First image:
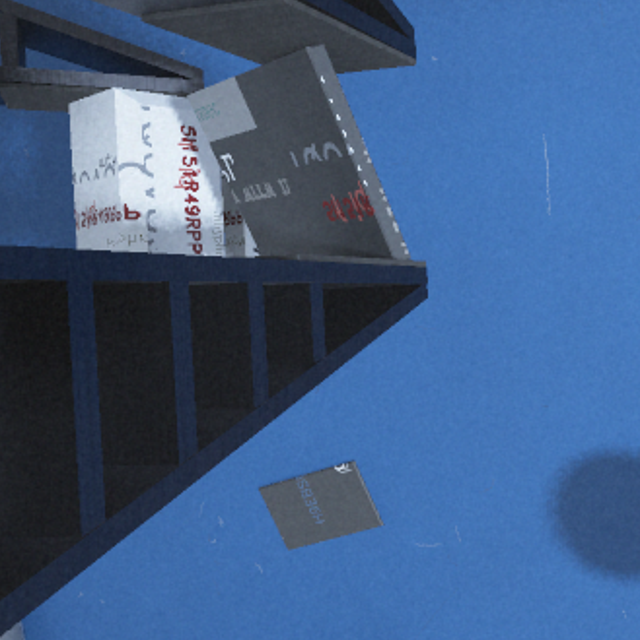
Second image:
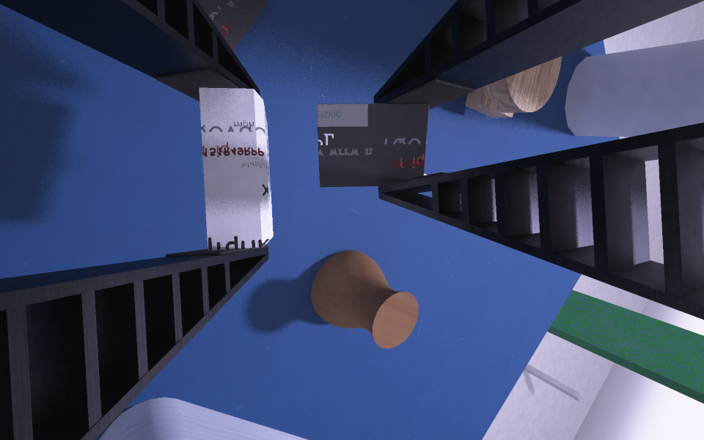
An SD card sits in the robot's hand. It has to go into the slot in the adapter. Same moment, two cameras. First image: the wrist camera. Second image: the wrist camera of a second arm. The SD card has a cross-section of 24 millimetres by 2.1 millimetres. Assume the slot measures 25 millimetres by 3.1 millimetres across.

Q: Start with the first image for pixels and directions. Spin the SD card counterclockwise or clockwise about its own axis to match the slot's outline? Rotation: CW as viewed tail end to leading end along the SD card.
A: clockwise

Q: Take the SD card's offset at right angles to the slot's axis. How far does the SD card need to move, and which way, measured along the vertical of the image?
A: 10 mm toward the bottom

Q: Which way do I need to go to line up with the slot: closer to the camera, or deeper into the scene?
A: Deeper into the scene.

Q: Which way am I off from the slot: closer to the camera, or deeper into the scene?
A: Closer to the camera.

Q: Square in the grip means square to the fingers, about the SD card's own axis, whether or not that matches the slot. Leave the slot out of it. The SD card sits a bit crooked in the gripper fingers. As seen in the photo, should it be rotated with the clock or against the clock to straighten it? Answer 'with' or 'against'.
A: with

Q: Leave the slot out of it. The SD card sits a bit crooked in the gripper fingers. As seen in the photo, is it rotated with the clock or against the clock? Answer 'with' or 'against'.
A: against

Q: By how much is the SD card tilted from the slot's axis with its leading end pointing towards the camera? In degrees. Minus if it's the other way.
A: -7.8

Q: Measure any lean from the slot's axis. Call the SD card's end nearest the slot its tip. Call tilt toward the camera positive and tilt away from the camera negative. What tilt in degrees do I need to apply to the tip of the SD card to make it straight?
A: +7.8°
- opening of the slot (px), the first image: (236, 257)
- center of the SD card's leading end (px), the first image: (235, 184)
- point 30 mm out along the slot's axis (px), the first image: (365, 242)
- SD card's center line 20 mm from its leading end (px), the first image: (308, 168)
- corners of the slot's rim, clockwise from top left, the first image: (221, 170), (242, 172), (251, 342), (231, 344)
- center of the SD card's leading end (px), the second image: (318, 147)
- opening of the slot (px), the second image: (269, 180)
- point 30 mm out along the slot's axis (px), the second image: (364, 178)
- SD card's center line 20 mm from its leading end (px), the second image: (385, 146)
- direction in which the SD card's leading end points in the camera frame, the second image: [-1.00, 0.03, -0.06]
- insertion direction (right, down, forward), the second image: [-0.98, 0.05, -0.19]
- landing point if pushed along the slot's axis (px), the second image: (266, 147)
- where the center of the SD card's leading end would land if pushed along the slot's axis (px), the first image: (177, 195)

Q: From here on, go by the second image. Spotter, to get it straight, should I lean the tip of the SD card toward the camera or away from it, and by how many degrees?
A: Toward the camera, 7.8°

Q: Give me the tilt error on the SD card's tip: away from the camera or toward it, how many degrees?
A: Away from the camera, 7.8°
